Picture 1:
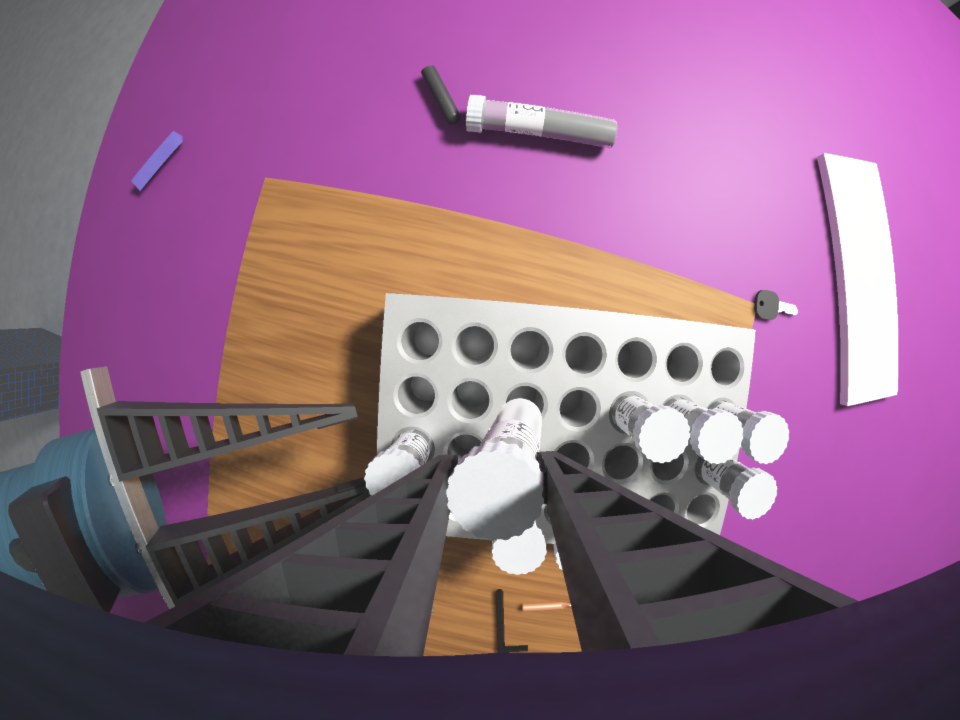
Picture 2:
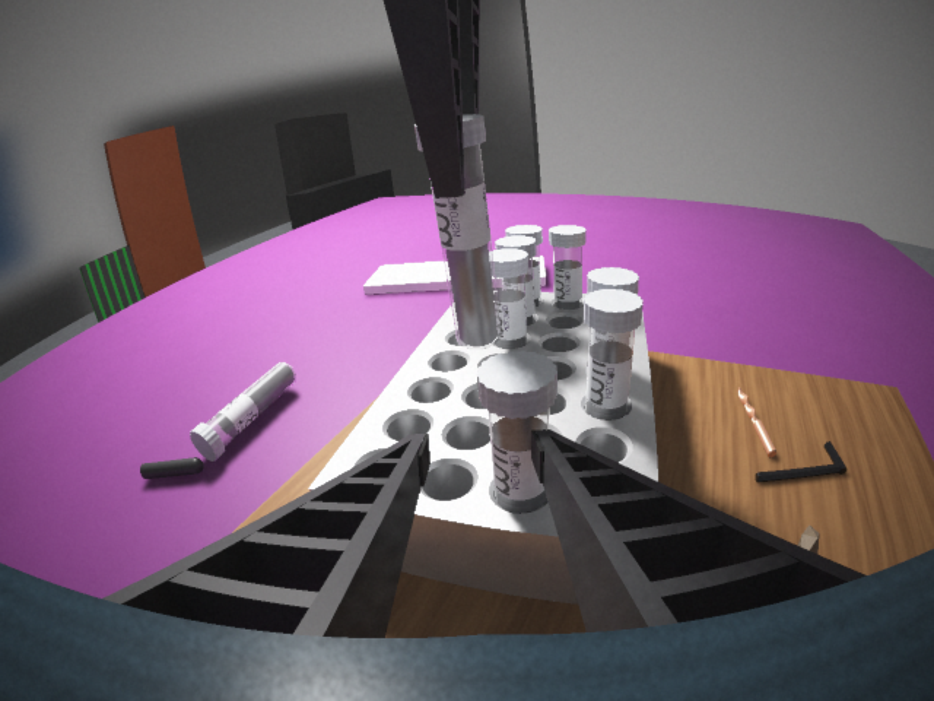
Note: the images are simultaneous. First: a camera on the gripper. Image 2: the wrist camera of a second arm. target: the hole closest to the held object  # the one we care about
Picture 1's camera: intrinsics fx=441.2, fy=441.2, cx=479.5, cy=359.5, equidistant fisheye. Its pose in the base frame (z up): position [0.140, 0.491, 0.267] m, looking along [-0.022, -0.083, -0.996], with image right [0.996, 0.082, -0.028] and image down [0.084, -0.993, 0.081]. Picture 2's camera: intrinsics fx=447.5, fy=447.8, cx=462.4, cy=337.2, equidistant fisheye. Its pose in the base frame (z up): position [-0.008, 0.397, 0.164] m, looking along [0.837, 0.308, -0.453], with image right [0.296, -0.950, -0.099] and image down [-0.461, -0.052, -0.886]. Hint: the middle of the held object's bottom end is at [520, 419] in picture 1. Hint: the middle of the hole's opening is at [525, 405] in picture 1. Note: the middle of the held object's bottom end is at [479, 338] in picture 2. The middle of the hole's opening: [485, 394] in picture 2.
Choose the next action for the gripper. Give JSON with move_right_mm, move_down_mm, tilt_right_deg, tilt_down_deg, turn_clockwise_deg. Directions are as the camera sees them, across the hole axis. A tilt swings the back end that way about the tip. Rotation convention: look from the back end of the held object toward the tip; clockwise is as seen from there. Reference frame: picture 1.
{"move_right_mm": 4.7, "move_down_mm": -0.3, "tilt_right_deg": 7, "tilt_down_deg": 0, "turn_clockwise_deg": 0}
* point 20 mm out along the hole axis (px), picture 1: [528, 413]
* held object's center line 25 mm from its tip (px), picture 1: [515, 432]
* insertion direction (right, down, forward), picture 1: [0.03, -0.08, 1.00]
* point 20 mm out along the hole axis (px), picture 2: [482, 358]
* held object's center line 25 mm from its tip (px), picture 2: [472, 287]
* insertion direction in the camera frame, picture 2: [0.10, 0.89, 0.45]
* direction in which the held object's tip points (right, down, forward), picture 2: [0.13, 0.82, 0.56]
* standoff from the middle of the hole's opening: 32.9 mm
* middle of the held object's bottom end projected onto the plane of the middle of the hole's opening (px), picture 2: [484, 400]
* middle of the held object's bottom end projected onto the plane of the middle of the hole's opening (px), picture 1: [516, 405]
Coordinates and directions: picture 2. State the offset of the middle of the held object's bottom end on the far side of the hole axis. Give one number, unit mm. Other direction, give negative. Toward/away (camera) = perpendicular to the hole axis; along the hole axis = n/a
-4.6
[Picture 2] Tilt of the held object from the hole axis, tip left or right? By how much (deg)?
2 deg right
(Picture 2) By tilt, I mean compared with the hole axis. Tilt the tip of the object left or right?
Left
